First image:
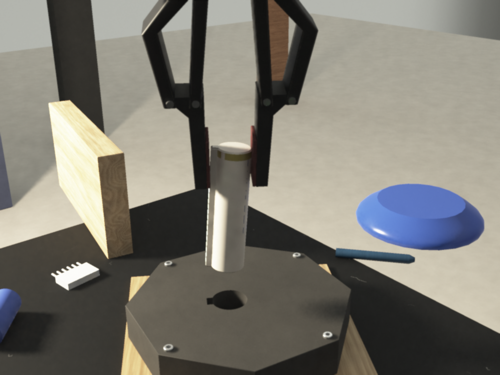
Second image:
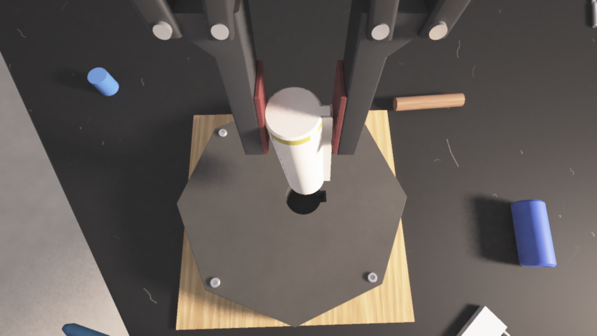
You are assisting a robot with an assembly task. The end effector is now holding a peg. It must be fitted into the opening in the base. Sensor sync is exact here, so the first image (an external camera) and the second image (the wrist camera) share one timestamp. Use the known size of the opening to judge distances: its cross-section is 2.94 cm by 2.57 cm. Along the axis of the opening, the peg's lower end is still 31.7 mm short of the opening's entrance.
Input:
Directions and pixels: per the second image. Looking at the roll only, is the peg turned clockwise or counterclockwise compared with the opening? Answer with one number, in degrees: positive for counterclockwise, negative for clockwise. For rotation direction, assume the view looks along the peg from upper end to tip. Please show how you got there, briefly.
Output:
Across its tip, its midline runs from (286, 177) to (325, 176)
Matched to the opening, that would run from (286, 178) to (325, 176)
So it's rolled about 2° clockwise
Final answer: -2
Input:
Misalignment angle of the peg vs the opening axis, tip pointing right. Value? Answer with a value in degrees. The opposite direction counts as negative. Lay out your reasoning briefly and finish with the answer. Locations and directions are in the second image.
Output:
Tip at (305, 177)
50 mm back along its center line: (299, 147)
If it were straight, that would be at (307, 147)
The difference has a component of 7.6 px left
At about 2.05 px/mm, that's 7.6 / 2.05 = 3.7 mm
Its upper end leans asin(3.7 / 50) = 4° that way, so its tip points right
Final answer: +4
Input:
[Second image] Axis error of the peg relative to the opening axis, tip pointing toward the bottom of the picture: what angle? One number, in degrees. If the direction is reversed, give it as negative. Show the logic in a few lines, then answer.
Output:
Tip at (305, 177)
50 mm back along its center line: (299, 147)
If it were straight, that would be at (307, 147)
The difference has a component of 0.8 px toward the bottom of the picture
At about 1.9 px/mm, that's 0.8 / 1.9 = 0.4 mm
Its upper end leans asin(0.4 / 50) = 0° that way
Final answer: 0
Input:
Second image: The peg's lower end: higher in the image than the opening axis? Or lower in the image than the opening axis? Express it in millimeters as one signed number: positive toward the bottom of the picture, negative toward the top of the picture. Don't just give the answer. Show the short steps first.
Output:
Tip at (305, 177), opening at (303, 196)
Gap along the axis ≈ 31.7 mm
Pushed straight in, it lands at (305, 190)
Its miss has a component of 6.9 px toward the top of the picture
Scale that way ≈ 1.34 px/mm
Offset = 6.9 / 1.34 = 5.1 mm
Final answer: -5.1
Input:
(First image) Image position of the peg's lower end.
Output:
(227, 265)
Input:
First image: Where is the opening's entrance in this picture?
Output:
(229, 299)
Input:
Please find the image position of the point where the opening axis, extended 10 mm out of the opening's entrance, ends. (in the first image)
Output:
(229, 287)
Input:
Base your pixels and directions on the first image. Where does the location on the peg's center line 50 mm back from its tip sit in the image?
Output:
(231, 199)
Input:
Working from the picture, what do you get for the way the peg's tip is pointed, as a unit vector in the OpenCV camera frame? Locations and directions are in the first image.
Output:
[-0.07, 0.92, 0.38]
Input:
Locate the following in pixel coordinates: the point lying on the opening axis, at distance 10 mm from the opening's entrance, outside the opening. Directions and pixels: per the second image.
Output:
(303, 193)
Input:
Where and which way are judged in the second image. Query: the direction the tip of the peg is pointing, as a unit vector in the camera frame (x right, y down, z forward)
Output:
[0.07, 0.31, 0.95]
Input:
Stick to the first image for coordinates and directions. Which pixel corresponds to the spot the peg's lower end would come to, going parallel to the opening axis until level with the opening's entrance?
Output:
(228, 303)
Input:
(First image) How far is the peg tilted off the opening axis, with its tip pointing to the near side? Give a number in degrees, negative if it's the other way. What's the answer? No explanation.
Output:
+1
